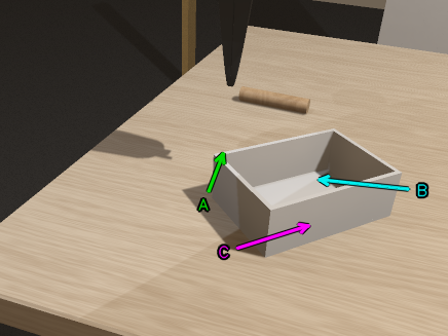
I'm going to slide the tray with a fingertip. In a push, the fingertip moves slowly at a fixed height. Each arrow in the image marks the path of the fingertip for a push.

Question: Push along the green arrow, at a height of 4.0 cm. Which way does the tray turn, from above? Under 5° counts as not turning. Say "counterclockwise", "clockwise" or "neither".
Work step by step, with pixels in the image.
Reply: The push goes from (208, 191) to (223, 154).
In the image, it goes mostly up.
The center of mass is at (302, 191). Projected to the push's height, it's at (306, 167).
The push's line passes left of the center of mass.
Pushing up, left of the center of mass, turns it clockwise.
Answer: clockwise
